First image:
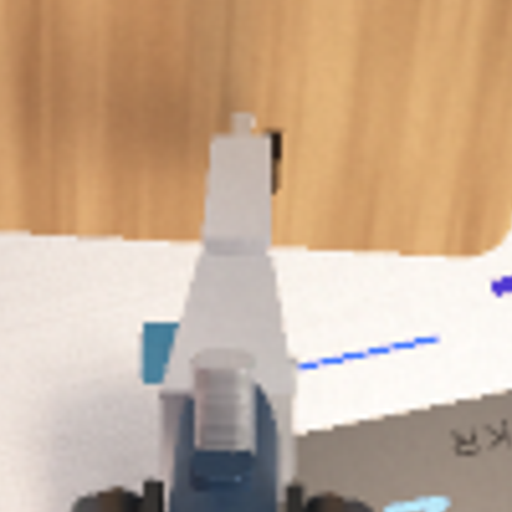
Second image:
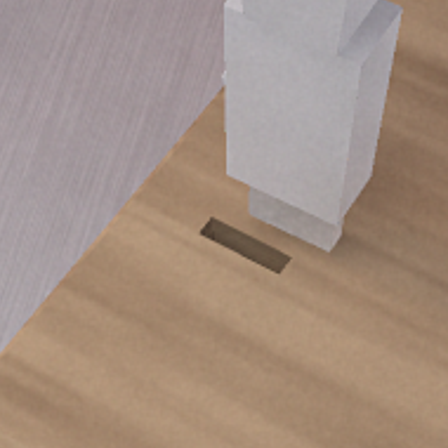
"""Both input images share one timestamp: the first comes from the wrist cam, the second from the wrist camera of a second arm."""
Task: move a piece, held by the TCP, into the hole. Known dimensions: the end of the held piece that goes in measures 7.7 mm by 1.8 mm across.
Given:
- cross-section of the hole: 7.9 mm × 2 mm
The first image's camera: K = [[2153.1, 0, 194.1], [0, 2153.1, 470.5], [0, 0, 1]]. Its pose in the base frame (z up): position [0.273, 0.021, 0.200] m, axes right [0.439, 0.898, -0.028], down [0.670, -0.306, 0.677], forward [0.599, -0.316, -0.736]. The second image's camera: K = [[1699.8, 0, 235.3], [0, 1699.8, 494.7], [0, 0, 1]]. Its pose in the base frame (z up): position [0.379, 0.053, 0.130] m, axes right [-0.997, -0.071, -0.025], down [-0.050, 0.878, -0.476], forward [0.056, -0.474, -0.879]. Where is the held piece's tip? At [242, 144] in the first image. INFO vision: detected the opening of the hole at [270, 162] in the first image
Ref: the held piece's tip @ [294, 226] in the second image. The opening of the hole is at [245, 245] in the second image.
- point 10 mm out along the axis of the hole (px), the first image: [269, 220]
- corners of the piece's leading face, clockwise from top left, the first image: [234, 110], [252, 111], [251, 177], [233, 176]
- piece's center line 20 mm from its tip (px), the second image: [309, 55]
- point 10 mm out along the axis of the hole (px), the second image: [242, 166]
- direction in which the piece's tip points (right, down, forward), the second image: [-0.02, 0.47, 0.88]
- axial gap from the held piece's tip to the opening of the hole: 1.3 mm
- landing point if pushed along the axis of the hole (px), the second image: [294, 235]
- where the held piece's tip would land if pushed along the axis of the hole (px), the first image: [243, 136]
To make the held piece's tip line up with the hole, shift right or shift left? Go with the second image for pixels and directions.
left
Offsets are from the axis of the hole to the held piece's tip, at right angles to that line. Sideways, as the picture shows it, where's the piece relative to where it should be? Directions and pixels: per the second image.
Too far right
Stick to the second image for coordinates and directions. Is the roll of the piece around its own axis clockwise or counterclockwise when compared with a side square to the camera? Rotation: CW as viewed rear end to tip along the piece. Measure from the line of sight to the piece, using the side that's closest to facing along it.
clockwise
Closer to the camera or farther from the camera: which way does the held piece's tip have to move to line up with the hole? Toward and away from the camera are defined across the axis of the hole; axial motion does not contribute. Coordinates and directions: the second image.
closer
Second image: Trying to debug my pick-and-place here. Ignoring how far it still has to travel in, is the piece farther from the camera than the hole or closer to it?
Farther
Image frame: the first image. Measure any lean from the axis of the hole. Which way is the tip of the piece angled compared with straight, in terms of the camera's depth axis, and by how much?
Away from the camera, 3°
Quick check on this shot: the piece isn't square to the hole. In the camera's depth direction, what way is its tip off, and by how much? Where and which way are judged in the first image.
Away from the camera, 3°
